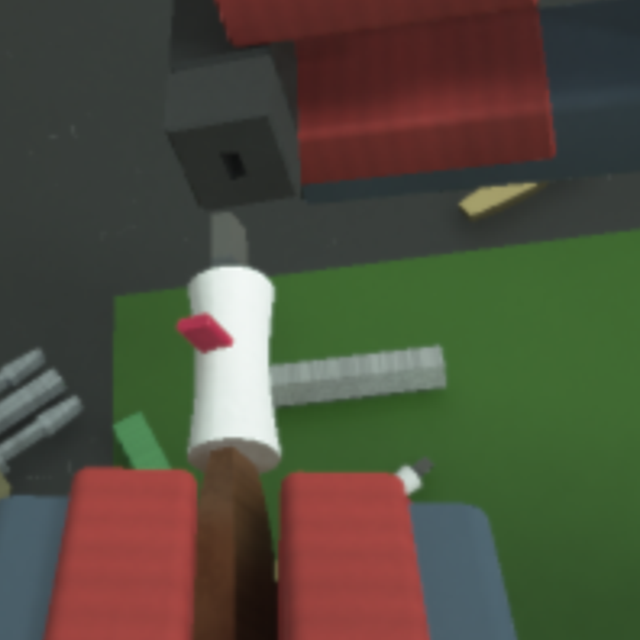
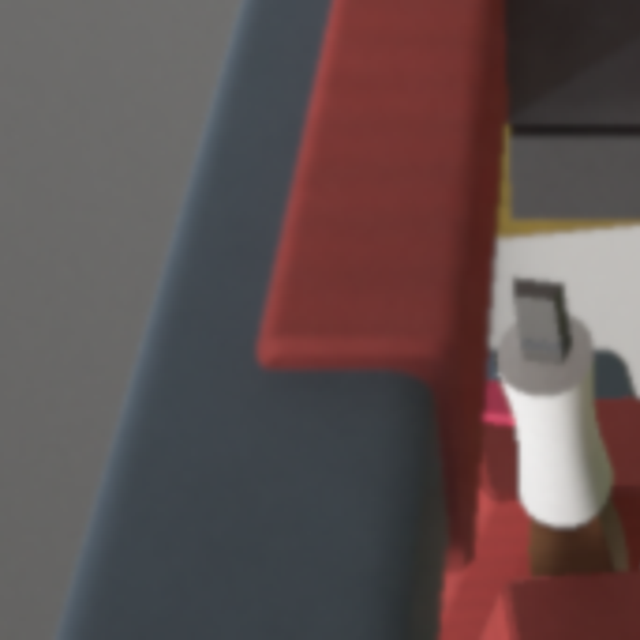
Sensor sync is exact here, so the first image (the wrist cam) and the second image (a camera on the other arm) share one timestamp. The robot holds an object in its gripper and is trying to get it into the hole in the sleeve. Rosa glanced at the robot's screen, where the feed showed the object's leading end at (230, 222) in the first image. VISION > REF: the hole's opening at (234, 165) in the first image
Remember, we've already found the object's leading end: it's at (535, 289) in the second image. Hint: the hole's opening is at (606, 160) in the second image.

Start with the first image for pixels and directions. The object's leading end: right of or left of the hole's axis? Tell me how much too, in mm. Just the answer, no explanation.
0 mm
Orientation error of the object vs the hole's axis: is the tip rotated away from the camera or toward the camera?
toward
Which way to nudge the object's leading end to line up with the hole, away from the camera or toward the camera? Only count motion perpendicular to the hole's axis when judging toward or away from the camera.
away
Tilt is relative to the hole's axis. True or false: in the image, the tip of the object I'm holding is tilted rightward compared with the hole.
False
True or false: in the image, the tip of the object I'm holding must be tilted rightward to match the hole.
True
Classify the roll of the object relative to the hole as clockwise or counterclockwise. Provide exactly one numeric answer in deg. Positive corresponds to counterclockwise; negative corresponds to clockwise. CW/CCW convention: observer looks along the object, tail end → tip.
+11
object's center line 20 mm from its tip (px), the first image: (233, 432)
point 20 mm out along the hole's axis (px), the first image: (230, 334)
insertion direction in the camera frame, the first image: [0.02, -0.72, 0.70]
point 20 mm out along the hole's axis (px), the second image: (606, 348)
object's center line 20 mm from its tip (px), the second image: (563, 462)
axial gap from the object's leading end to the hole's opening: 12 mm
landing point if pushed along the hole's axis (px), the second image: (531, 174)
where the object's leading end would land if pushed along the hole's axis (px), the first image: (232, 127)
